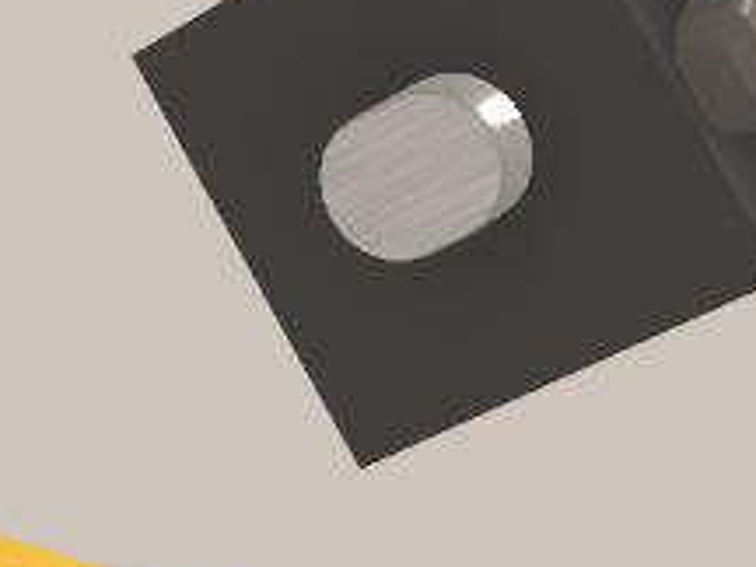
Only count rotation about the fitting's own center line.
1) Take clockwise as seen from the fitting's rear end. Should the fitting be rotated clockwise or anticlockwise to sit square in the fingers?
anticlockwise
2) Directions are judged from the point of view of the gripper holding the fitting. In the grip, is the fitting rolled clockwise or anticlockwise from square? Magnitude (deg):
clockwise, 10°
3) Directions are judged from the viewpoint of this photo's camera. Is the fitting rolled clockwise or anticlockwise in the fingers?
anticlockwise
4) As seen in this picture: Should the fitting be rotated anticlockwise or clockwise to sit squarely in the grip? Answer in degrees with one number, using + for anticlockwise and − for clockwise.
-10
